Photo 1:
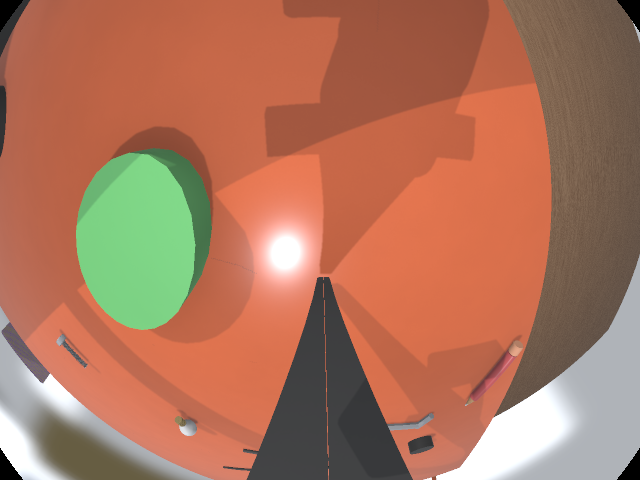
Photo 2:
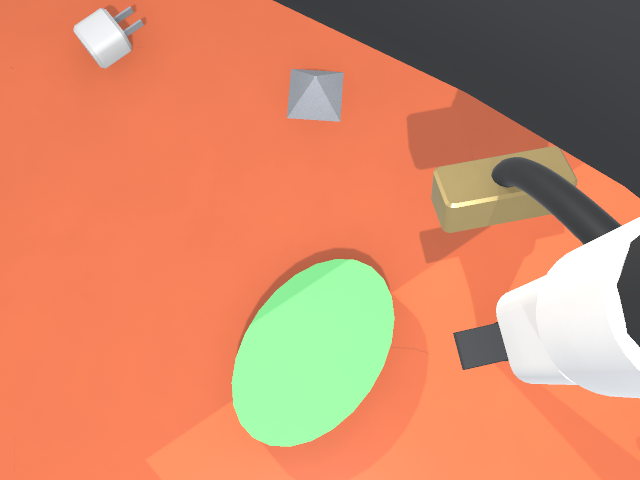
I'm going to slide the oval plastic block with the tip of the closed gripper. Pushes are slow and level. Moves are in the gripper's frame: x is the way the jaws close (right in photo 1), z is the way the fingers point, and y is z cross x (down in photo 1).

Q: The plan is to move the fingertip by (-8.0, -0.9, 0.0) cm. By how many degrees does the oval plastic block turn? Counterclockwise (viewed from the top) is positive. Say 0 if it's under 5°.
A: 0
